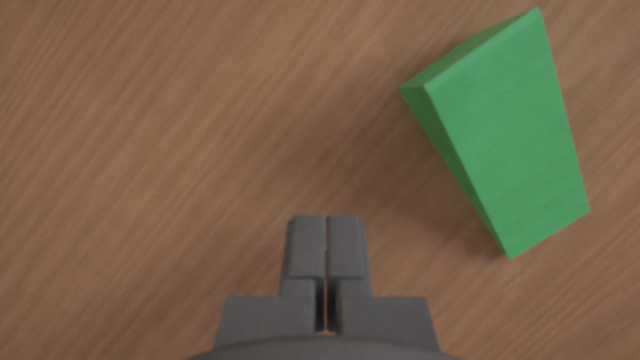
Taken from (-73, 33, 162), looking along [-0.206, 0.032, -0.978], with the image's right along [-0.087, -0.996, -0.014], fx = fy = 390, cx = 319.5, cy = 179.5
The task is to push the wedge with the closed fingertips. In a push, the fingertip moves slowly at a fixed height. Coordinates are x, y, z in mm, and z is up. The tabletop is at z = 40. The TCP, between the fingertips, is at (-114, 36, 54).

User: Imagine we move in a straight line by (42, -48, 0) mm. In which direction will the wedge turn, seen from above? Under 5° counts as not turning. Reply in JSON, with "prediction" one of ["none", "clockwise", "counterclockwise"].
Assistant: {"prediction": "clockwise"}
